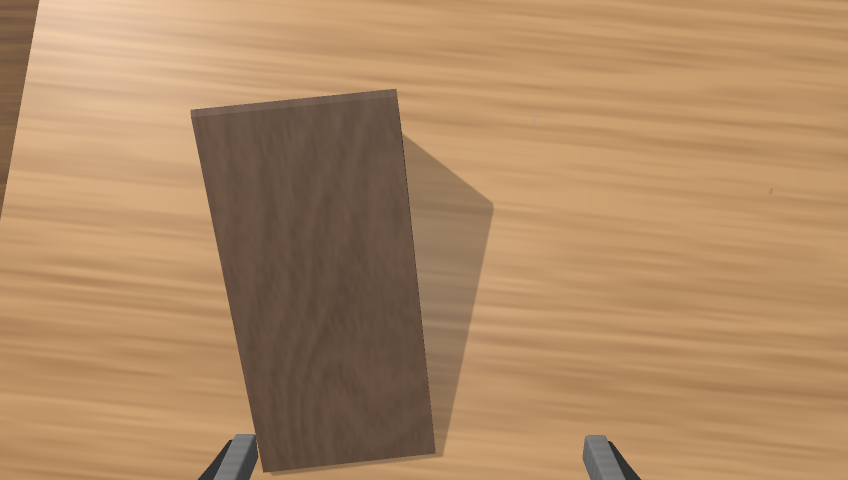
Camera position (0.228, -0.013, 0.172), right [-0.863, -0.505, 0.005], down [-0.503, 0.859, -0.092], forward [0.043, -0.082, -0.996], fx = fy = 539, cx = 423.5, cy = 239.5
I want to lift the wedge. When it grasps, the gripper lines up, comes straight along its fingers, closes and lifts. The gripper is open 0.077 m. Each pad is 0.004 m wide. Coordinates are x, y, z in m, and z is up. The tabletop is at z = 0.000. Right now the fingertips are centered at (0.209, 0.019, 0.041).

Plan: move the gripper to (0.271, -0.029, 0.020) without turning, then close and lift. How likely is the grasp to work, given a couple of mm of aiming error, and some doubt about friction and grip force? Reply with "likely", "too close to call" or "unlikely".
likely

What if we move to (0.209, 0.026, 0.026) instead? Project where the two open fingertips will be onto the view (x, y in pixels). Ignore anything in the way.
(260, 453) and (554, 454)

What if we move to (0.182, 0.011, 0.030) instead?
(376, 463) and (678, 464)

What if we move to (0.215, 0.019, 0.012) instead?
(269, 405) and (534, 406)
